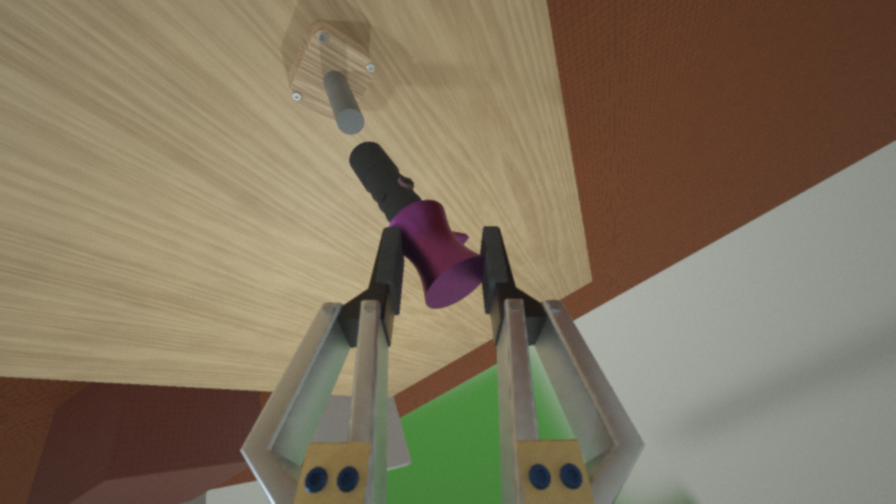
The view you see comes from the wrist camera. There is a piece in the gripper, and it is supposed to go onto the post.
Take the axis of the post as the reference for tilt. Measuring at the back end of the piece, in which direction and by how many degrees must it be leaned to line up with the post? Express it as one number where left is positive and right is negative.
+9°
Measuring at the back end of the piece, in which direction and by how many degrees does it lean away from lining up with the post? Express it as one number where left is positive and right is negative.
-9°
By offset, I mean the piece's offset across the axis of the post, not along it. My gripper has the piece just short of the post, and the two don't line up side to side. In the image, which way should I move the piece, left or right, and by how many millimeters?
Left, 1.0 mm
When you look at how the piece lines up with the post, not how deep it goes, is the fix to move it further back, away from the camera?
No
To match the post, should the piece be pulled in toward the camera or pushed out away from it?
Pulled in
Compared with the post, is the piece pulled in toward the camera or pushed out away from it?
Pushed out
